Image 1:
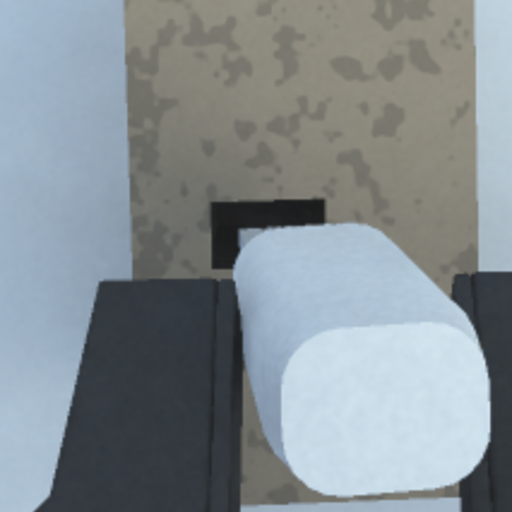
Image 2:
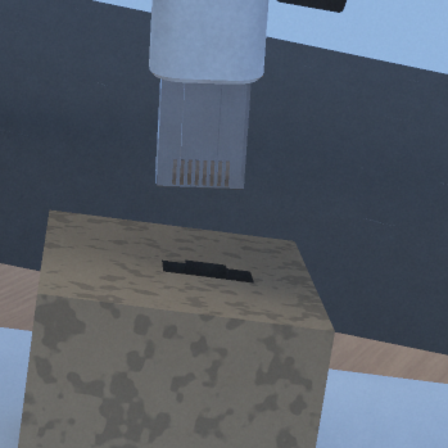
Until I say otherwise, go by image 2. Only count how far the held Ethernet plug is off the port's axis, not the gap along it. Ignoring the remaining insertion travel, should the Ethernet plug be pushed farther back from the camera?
Yes.

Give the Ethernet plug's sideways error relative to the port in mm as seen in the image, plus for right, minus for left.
-2.9 mm

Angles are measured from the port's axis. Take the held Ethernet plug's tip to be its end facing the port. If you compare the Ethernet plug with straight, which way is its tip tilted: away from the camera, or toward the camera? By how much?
Away from the camera, 9 degrees

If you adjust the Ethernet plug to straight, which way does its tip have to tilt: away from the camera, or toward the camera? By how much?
Toward the camera, 9 degrees

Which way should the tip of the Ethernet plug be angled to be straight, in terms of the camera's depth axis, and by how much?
Toward the camera, 9°

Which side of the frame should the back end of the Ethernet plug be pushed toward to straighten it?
Right
